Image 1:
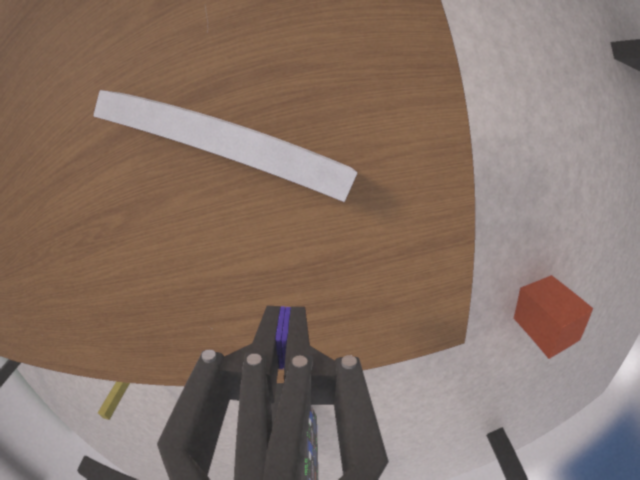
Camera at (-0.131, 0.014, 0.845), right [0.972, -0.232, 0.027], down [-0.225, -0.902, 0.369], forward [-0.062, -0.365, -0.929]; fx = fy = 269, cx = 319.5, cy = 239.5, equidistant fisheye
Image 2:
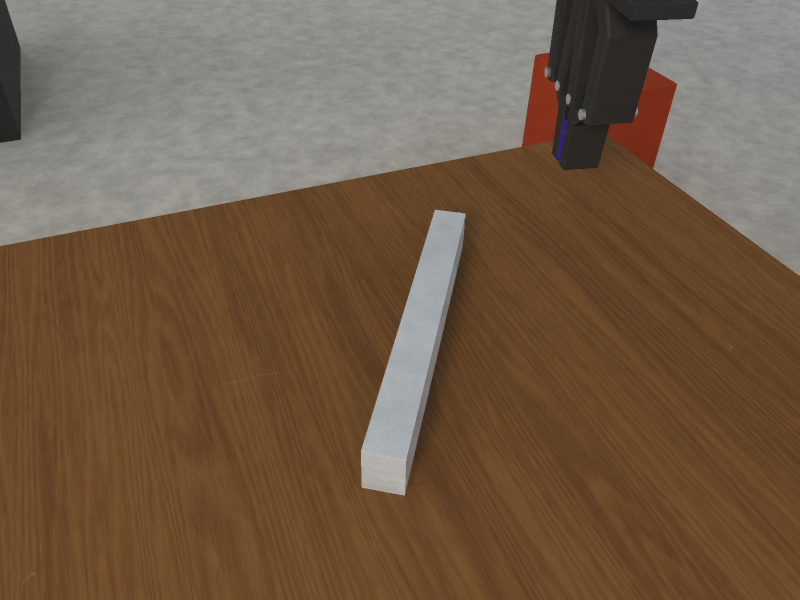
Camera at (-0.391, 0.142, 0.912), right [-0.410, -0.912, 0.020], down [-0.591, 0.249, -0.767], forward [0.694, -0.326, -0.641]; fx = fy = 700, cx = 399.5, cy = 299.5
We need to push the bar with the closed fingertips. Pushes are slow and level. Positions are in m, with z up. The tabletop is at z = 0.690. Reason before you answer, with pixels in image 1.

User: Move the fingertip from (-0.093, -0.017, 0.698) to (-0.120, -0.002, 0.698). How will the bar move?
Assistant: Center of mass: (210, 132)
Path: (390, 178) to (338, 162)
The line of the push goes through the center of mass.
That leaves almost no lever to turn it.
Answer: It slides along with almost no turn.
